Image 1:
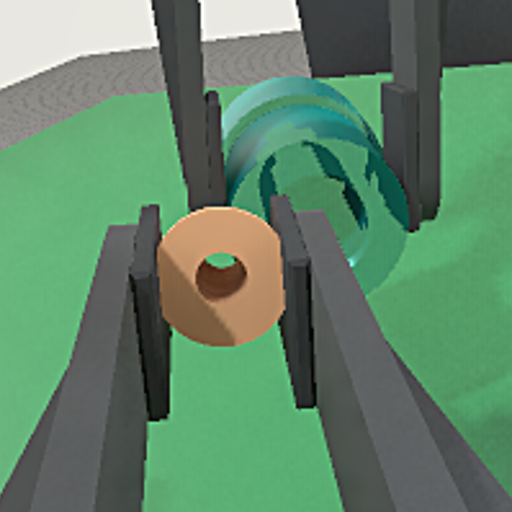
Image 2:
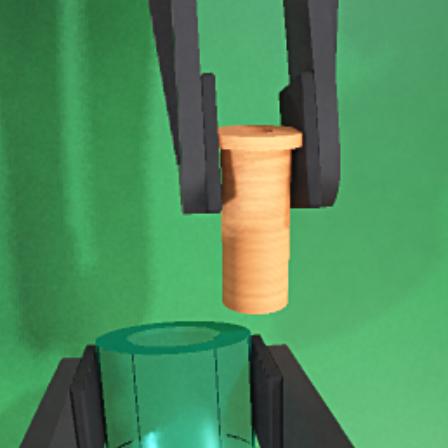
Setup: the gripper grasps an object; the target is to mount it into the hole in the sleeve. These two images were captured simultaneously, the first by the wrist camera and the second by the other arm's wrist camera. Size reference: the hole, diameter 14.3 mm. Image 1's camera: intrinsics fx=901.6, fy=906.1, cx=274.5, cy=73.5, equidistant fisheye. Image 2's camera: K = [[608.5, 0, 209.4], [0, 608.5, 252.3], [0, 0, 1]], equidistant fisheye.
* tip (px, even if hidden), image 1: (221, 247)
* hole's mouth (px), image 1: (319, 227)
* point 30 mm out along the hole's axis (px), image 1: (355, 317)
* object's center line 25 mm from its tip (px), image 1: (221, 273)
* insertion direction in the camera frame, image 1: [-0.09, -0.18, 0.98]
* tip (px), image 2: (254, 300)
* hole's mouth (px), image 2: (172, 335)
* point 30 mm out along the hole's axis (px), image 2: (162, 156)
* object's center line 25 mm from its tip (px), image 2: (255, 153)
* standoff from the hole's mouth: 5.1 mm
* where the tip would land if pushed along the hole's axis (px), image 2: (256, 330)
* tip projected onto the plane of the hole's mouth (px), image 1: (220, 234)
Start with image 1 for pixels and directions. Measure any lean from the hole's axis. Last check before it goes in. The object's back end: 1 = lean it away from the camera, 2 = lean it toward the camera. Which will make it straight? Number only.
1
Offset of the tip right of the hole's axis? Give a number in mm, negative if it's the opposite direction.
-13.9
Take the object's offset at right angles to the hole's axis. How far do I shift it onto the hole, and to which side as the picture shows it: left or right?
13.9 mm to the right
